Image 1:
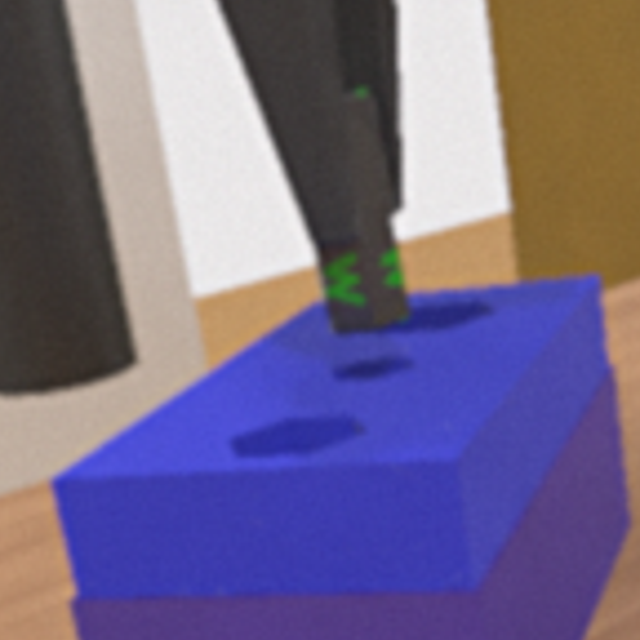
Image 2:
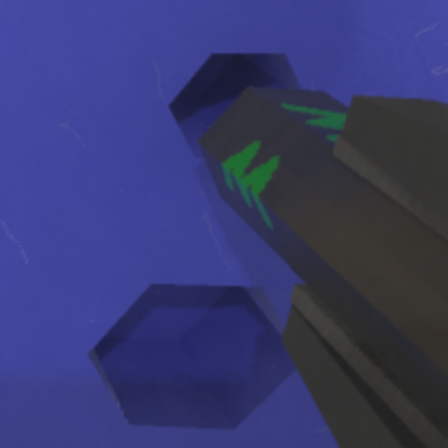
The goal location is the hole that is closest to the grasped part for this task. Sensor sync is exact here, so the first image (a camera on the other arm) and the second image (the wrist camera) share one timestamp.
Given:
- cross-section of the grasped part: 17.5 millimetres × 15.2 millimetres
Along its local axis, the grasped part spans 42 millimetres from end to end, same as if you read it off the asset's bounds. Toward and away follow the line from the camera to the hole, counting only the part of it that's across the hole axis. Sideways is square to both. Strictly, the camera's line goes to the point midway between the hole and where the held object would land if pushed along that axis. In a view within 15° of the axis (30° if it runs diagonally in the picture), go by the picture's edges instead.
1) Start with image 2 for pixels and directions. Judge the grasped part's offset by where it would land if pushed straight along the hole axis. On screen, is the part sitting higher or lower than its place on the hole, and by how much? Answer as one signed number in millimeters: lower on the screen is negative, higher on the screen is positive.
-0.9 mm
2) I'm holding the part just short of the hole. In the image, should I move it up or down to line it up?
up
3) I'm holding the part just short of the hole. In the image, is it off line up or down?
down
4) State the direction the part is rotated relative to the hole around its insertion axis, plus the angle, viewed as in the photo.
clockwise, 4°
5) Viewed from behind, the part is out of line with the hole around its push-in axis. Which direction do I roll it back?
Counterclockwise
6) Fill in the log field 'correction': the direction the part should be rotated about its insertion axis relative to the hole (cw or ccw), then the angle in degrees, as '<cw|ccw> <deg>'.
ccw 4
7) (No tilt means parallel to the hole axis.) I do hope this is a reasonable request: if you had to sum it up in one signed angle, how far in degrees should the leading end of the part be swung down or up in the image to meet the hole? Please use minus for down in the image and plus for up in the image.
+3°
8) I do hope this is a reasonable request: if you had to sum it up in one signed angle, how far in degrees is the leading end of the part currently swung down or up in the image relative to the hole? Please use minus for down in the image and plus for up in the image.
-3°
